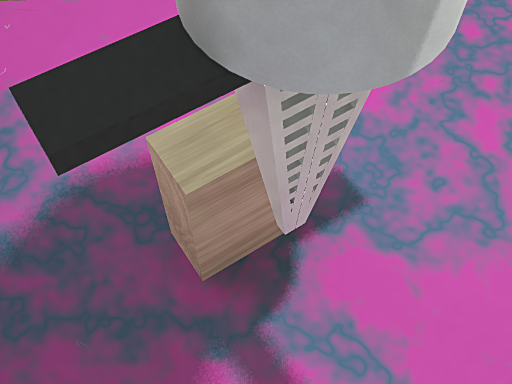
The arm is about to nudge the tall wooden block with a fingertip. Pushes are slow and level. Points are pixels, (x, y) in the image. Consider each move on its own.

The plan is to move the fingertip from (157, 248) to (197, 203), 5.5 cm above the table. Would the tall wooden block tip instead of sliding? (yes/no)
no

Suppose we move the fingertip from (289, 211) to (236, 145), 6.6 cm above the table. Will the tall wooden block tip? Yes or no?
Yes

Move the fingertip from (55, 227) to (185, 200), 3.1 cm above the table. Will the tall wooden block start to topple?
No.

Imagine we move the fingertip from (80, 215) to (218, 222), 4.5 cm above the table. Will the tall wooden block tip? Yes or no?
No
